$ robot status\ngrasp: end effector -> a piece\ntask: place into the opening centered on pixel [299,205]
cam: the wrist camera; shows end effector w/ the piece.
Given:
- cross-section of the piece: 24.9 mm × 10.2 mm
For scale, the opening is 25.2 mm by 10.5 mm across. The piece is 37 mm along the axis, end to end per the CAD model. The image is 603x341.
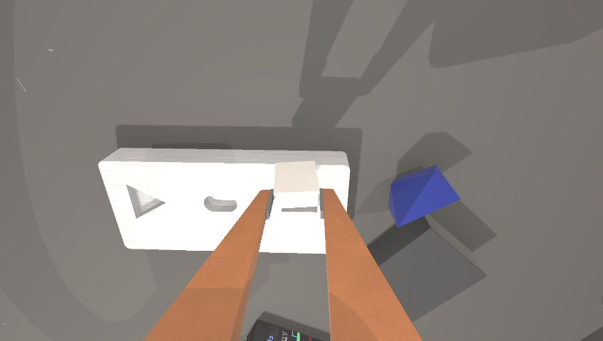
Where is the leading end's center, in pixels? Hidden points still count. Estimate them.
(295, 167)
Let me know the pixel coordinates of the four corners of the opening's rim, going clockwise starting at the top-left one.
(280, 198), (317, 199), (317, 212), (281, 211)
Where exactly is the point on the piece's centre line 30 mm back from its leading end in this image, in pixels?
(296, 193)
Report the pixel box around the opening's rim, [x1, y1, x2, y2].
[280, 198, 317, 212]
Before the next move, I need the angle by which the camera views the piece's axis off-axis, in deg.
29°
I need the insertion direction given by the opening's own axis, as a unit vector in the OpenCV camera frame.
[0.03, -0.45, 0.89]
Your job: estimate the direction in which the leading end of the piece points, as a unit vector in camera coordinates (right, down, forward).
[-0.04, -0.49, 0.87]
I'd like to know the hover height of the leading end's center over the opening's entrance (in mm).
1.2 mm
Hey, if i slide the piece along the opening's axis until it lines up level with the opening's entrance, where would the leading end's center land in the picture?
(295, 167)
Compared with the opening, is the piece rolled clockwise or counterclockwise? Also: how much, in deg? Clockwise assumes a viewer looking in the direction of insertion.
Counterclockwise, 2°
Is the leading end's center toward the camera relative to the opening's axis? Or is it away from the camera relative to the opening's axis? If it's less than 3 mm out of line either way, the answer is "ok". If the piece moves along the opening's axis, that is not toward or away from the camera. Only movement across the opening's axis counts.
Toward
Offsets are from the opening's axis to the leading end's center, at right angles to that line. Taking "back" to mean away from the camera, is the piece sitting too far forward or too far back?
too far forward
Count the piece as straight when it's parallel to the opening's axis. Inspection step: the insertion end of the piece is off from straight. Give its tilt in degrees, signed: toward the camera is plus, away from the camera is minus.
2°
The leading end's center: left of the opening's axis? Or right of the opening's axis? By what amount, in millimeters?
Left, 5.0 mm
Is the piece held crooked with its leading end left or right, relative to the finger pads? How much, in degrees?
Left, 4°
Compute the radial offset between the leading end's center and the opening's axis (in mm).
29.9 mm
